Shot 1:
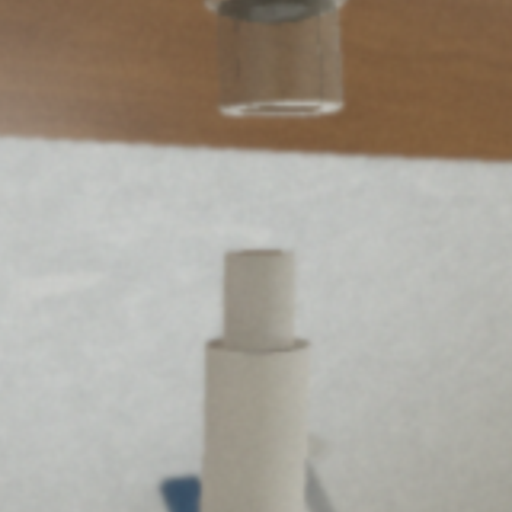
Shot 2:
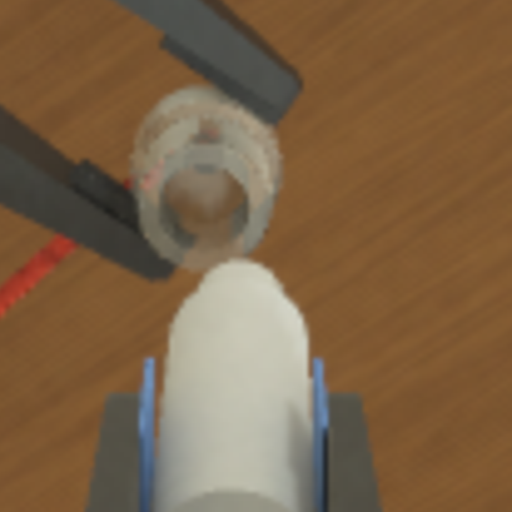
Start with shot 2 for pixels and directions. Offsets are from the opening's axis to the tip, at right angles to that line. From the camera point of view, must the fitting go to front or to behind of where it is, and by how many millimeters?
To front, 5.0 mm

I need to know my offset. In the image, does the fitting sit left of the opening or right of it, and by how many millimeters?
Right of it, 4.3 mm

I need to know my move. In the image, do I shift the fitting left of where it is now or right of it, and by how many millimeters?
Left of it, 4.3 mm

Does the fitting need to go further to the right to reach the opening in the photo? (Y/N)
N
